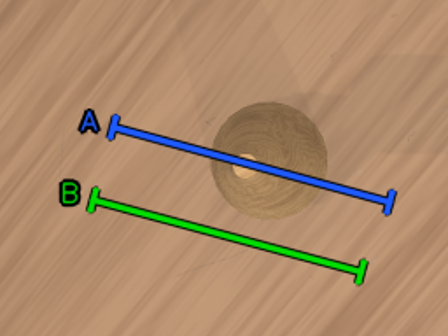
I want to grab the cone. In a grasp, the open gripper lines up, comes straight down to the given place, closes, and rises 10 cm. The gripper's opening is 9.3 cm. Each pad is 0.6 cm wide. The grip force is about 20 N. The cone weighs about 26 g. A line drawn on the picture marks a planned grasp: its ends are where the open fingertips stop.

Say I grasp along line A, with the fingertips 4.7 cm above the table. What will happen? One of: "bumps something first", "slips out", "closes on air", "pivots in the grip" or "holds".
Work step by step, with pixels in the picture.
Open fingertips: (113, 127) and (389, 202)
Way in: clear.
The fingers overlap it by 1.8 cm from their tips.
Width at the pads: 1.7 cm
Once gripped, the pads press on it about 15° from head-on.
Weight: about 26 g
Center of mass: (263, 162), 0.0 cm horizontally from the middle of where it's gripped
The pads can hold that.
Answer: holds
